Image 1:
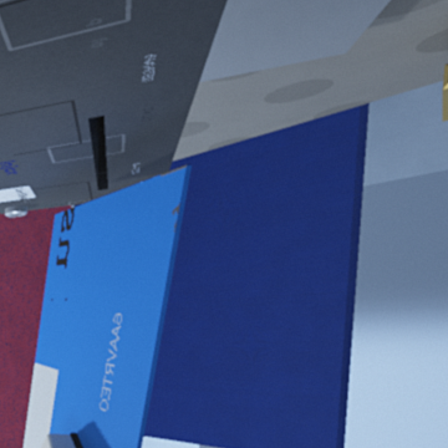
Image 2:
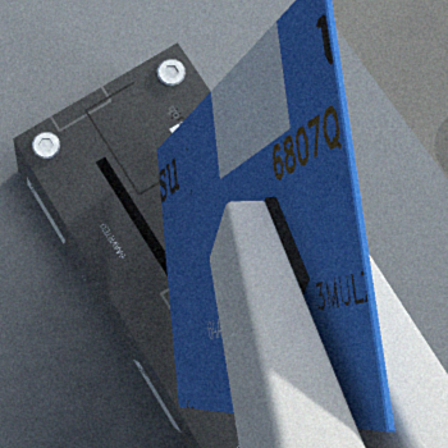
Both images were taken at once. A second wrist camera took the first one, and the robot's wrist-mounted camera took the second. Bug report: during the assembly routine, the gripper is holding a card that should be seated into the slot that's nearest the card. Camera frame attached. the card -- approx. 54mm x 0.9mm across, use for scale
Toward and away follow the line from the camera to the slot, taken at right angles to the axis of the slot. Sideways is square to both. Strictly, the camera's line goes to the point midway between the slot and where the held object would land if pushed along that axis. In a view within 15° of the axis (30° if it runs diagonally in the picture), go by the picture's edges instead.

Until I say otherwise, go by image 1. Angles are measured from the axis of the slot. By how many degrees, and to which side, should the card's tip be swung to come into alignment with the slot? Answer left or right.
7.4 degrees, left
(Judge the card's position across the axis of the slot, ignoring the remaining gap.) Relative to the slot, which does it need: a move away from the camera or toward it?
away
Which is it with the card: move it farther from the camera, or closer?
Move it farther from the camera, 1.3 mm.
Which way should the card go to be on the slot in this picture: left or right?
left
